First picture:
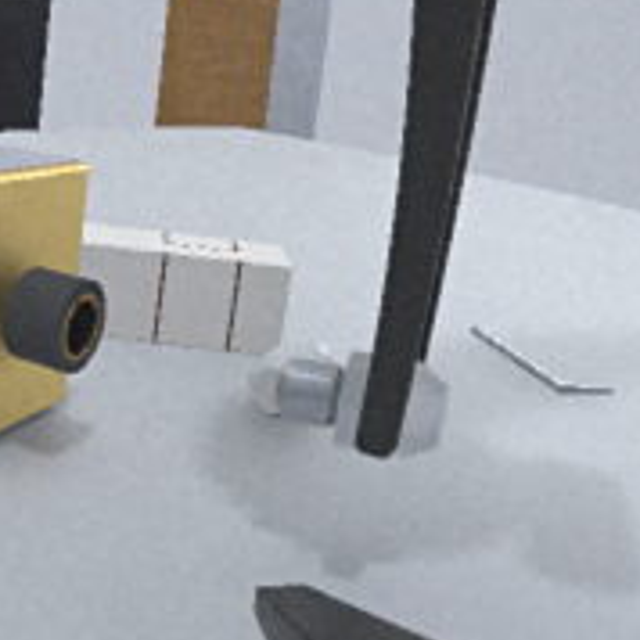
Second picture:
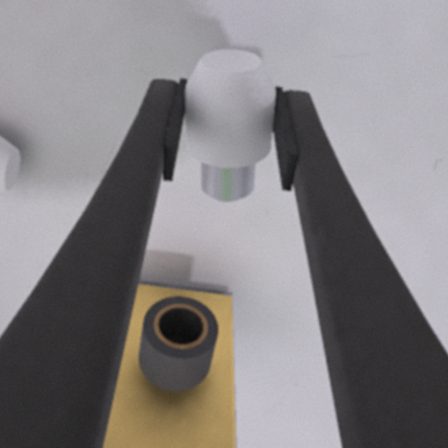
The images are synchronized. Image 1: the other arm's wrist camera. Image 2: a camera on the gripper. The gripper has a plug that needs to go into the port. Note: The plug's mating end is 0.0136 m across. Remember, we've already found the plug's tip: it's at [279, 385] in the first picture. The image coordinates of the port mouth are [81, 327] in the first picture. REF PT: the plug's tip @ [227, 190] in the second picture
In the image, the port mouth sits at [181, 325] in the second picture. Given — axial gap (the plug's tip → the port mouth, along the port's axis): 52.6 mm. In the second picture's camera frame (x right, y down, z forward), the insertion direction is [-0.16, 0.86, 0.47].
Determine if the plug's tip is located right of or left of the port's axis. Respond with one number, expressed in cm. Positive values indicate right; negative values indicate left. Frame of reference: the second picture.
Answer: 0.53
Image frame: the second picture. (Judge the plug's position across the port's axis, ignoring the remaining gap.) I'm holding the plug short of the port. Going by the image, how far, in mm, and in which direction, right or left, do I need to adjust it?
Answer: 5.3 mm, left
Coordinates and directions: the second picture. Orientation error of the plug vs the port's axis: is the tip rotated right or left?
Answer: right
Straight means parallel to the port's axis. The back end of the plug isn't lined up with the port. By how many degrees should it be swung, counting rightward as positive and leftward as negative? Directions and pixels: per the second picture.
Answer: +8°
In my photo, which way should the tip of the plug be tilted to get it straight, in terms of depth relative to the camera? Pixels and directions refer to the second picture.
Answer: Toward the camera
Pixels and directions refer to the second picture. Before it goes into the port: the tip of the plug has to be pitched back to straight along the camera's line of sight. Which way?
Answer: Toward the lens
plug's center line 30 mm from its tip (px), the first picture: [417, 412]
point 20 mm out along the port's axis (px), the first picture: [155, 348]
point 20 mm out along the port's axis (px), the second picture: [190, 277]
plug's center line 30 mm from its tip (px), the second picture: [230, 83]
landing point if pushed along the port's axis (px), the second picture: [197, 330]
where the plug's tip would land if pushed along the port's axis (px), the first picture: [70, 326]
